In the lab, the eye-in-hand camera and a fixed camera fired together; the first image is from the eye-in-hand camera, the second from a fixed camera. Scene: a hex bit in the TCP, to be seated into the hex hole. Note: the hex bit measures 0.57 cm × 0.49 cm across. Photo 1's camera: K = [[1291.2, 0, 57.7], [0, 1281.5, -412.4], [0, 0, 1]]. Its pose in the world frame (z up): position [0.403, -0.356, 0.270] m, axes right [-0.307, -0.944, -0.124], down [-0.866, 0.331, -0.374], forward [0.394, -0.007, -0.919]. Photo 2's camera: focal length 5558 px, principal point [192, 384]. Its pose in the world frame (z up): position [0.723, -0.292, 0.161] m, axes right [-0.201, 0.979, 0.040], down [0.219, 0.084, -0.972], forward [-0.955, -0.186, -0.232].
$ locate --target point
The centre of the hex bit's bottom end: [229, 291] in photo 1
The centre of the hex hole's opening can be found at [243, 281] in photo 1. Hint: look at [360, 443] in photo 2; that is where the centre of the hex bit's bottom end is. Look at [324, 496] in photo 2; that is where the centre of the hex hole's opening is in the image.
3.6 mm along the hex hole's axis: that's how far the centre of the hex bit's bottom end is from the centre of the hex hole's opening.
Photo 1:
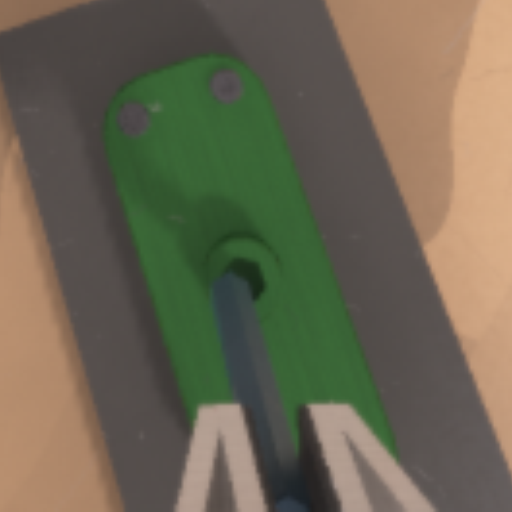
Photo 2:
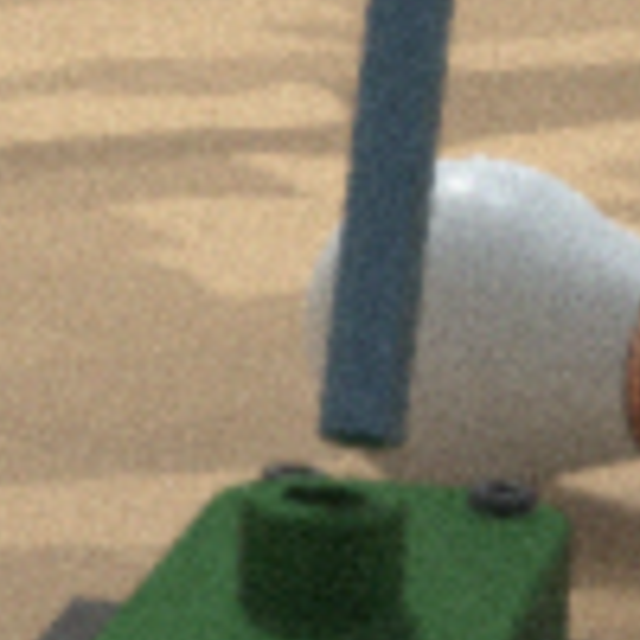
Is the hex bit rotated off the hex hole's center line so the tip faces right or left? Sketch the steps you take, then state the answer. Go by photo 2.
Tip at [360, 443]
20 mm back along its center line: [394, 140]
If it were straight, that would be at [374, 136]
The difference has a component of 20.9 px right
At about 15.68 px/mm, that's 20.9 / 15.68 = 1.3 mm
Its rear end leans asin(1.3 / 20) = 4° that way, so its tip points left
Answer: Left
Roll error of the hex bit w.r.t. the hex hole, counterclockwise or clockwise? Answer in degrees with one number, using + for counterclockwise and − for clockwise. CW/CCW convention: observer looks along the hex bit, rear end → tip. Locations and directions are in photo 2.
-19
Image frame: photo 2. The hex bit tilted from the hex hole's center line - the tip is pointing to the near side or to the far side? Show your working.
If it were straight, the hex bit would be seen about 76° from end-on
It's seen about 99° from end-on
Its rear end leans 99 - 76 = 23° to the far side, so its tip points to the near side
Answer: Near side
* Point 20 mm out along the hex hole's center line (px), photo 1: [244, 301]
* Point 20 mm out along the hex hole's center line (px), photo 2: [338, 191]
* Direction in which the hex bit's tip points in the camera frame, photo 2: [-0.12, 0.98, -0.17]
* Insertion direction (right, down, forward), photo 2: [-0.04, 0.97, 0.23]
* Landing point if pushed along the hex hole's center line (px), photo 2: [357, 498]
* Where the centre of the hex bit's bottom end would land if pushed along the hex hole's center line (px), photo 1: [229, 288]
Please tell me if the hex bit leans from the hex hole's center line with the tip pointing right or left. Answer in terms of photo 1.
Left
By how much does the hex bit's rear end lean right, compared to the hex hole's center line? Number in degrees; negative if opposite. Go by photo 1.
7
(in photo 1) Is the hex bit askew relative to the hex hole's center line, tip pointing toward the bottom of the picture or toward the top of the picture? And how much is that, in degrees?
23° up
